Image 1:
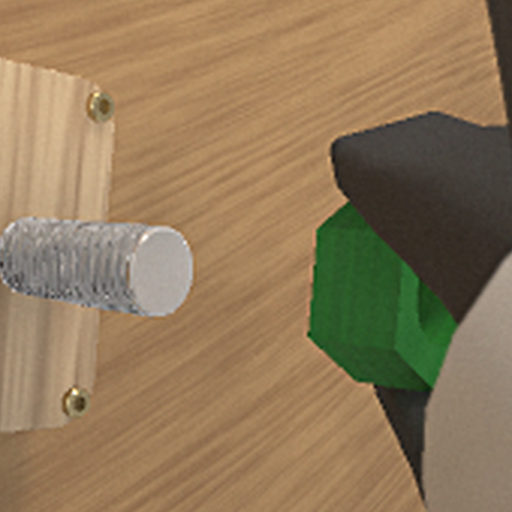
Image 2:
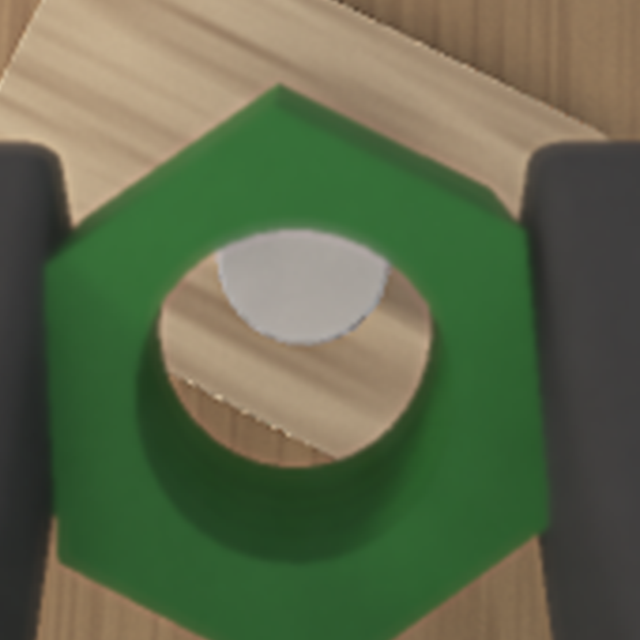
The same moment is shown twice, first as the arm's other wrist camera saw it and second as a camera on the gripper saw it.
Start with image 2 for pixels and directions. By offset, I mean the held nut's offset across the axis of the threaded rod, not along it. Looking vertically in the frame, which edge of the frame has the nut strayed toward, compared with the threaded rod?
The top edge
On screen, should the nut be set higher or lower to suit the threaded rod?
lower
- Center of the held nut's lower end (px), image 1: (363, 280)
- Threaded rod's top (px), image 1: (163, 272)
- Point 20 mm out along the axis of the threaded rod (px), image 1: (258, 280)
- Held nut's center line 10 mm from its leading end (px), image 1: (424, 285)
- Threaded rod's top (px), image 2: (303, 255)
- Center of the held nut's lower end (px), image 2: (295, 324)
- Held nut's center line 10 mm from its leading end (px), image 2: (294, 373)
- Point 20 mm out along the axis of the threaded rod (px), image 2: (298, 304)
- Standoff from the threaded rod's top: 37.1 mm
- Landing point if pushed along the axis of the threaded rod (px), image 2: (305, 226)
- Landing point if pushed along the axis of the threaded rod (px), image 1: (173, 267)
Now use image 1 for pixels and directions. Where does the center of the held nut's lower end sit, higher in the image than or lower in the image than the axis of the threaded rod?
Higher
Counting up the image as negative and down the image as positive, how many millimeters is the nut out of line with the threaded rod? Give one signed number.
-1.0 mm
